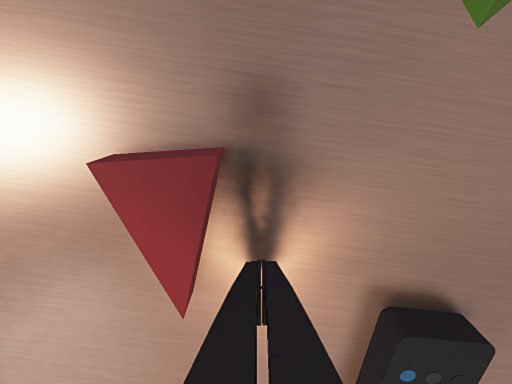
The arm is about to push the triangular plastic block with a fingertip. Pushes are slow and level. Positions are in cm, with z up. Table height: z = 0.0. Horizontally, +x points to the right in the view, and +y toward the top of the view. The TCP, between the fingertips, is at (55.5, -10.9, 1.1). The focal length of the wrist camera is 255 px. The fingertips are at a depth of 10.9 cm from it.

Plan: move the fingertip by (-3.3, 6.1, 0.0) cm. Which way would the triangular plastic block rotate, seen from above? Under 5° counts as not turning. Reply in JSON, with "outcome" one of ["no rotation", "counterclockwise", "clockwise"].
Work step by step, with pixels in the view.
The push goes from (261, 276) to (169, 128).
In the view, it goes mostly up.
The center of mass is at (171, 211).
The push's line passes right of the center of mass.
Pushing up, right of the center of mass, turns it counterclockwise.
Answer: {"outcome": "counterclockwise"}
